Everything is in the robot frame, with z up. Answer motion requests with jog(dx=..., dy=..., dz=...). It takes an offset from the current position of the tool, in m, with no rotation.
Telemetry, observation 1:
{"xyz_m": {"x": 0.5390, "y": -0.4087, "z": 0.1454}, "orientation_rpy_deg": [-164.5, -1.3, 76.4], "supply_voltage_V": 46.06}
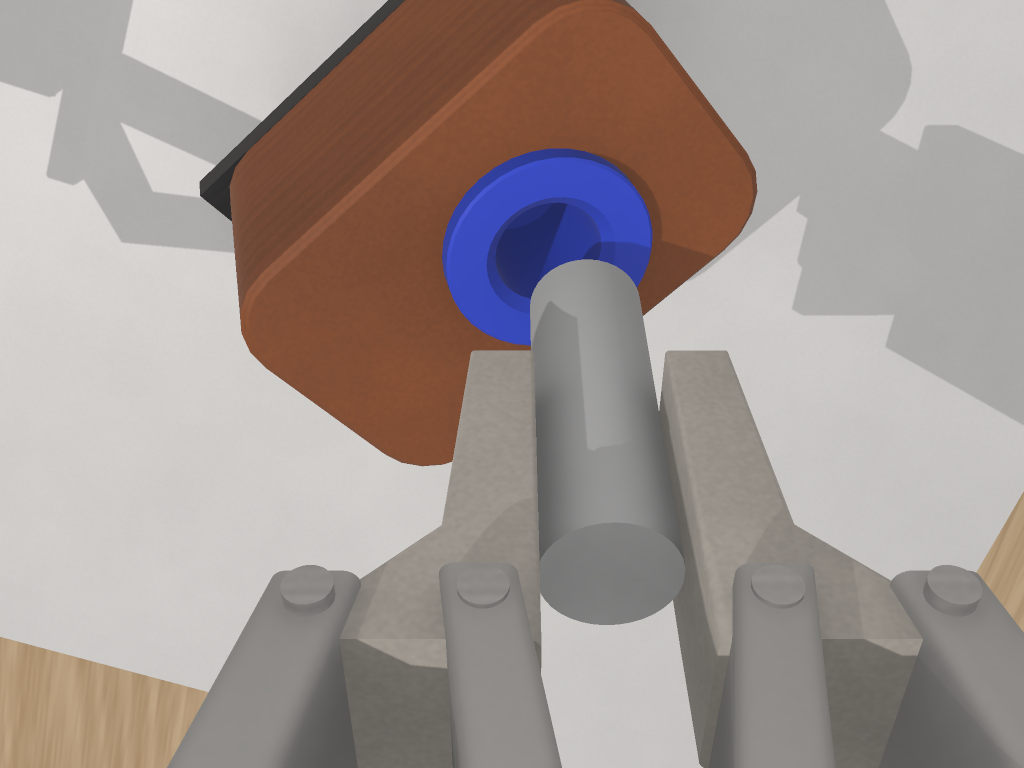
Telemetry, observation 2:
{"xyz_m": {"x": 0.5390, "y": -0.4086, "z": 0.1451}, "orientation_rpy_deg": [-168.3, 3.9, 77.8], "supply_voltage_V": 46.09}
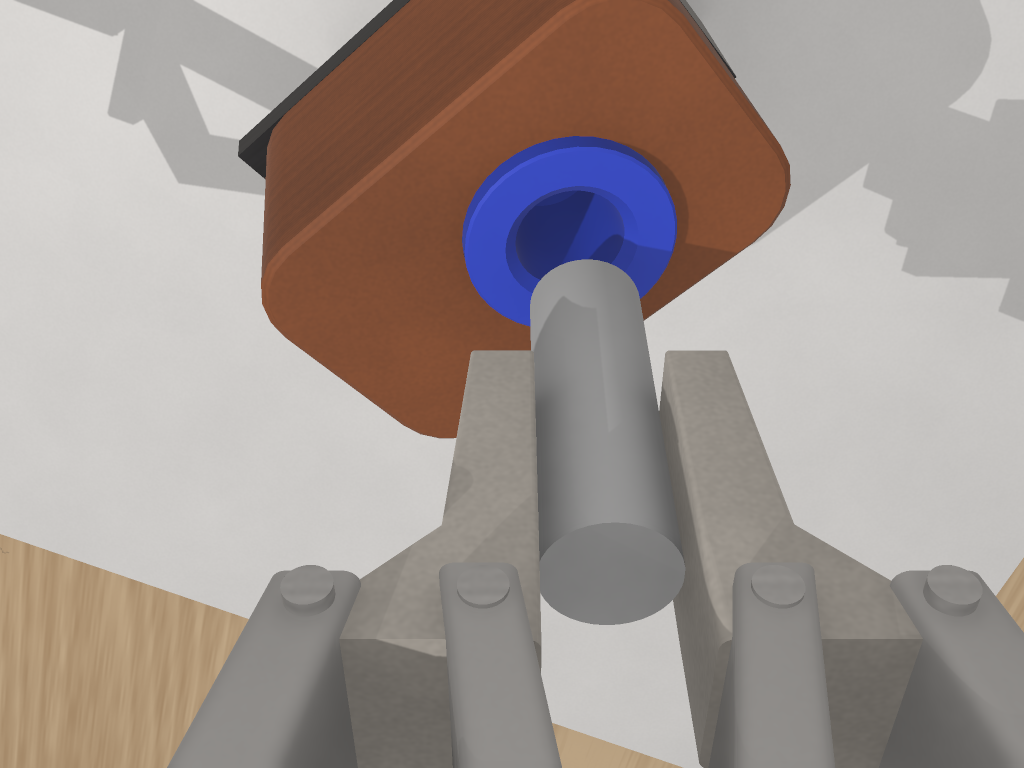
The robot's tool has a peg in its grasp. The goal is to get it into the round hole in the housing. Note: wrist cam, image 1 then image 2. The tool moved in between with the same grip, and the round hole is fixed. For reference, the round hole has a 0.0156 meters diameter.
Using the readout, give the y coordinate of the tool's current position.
-0.4086 m

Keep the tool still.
jog(dx=0.0000, dy=0.0000, dz=0.0000)

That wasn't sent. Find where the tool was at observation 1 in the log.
{"x": 0.5390, "y": -0.4087, "z": 0.1454}
